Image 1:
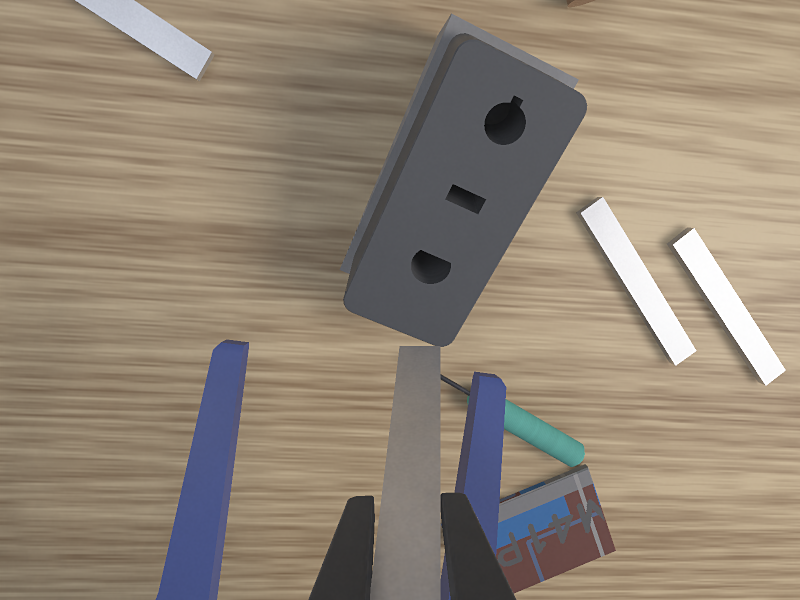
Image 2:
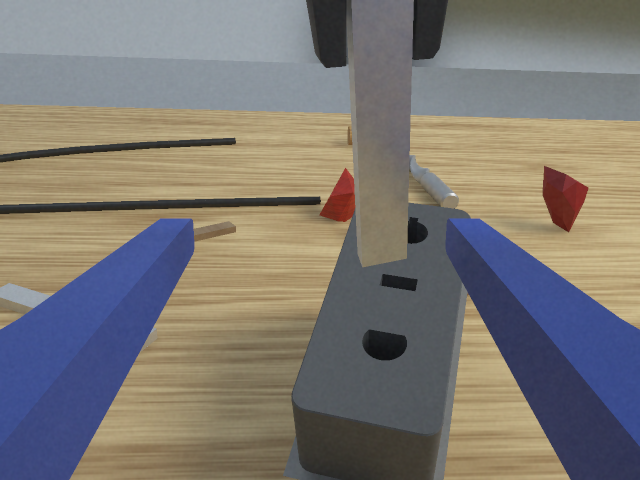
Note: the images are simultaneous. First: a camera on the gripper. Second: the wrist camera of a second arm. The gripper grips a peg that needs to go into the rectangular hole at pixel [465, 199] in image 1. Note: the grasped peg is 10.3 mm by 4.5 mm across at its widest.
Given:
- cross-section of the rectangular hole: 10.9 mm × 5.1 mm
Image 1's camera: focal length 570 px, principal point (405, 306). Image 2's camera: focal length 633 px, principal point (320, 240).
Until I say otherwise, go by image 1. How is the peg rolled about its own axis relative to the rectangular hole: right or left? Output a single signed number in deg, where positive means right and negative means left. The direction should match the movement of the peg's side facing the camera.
-26
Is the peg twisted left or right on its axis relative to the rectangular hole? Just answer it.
left
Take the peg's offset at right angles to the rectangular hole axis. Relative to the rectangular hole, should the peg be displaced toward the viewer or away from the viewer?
Toward the viewer
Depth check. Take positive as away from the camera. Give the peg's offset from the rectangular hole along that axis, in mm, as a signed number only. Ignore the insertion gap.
+25.7
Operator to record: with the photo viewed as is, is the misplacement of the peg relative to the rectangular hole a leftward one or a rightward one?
Leftward
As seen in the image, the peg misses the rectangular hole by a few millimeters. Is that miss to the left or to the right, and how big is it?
To the left, 16.3 mm
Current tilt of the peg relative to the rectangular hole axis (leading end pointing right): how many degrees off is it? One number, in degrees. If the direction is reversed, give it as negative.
2
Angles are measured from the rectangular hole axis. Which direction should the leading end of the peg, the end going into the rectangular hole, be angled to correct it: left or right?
left
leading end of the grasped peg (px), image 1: (420, 353)
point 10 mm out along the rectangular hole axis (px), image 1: (468, 210)
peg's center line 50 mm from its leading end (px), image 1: (411, 508)
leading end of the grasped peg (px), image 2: (382, 256)
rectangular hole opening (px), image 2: (398, 282)
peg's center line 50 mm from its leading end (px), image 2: (379, 50)
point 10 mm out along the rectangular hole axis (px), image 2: (400, 258)
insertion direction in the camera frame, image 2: [0.04, 0.73, 0.68]
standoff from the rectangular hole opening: 39.9 mm
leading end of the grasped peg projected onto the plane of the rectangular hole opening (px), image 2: (378, 362)
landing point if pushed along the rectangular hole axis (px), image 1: (419, 284)
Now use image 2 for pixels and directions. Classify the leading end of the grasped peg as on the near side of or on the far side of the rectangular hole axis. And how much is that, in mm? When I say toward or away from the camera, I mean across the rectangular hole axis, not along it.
near side, 30.1 mm
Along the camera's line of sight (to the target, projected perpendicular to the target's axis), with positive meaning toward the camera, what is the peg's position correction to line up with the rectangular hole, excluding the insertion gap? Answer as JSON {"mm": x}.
{"mm": -30.1}
